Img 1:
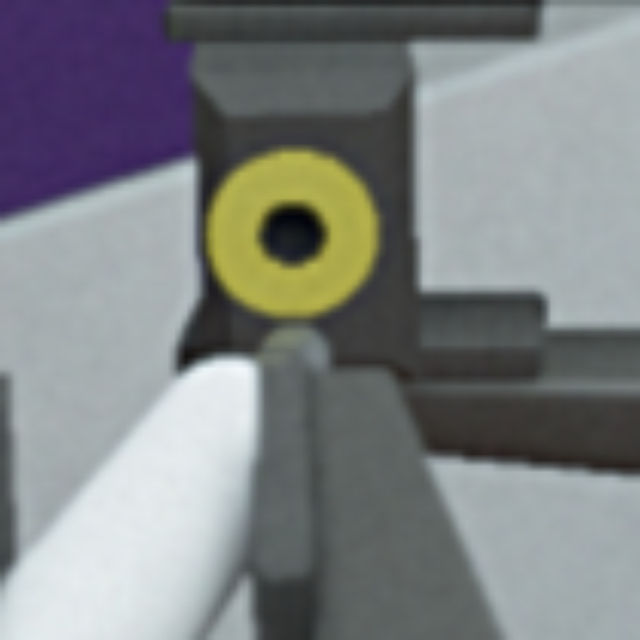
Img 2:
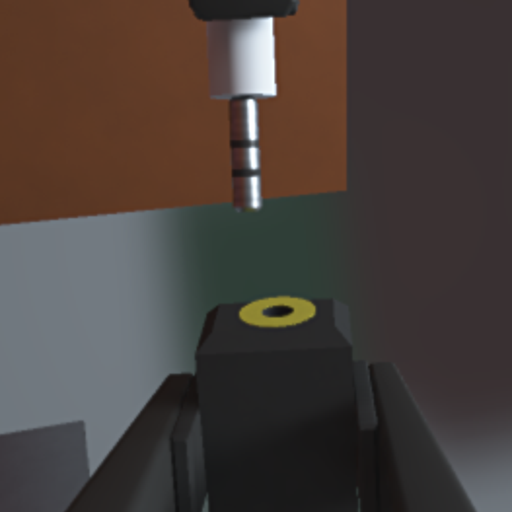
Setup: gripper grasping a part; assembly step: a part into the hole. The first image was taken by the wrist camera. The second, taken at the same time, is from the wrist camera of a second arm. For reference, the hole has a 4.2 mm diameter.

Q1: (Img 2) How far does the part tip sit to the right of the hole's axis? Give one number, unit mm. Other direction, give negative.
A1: -2.9

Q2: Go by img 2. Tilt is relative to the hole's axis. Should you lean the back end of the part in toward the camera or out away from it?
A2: toward
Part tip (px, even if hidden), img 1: (299,354)
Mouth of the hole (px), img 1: (292,234)
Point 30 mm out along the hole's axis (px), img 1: (298,402)
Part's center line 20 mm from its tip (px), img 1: (202,484)
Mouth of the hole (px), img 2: (277,311)
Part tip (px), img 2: (247,211)
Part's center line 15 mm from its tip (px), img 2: (242,88)
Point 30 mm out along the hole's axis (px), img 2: (263,75)
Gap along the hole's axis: 13.5 mm
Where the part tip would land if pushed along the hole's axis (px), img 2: (254,313)
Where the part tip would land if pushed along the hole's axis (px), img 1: (296,283)
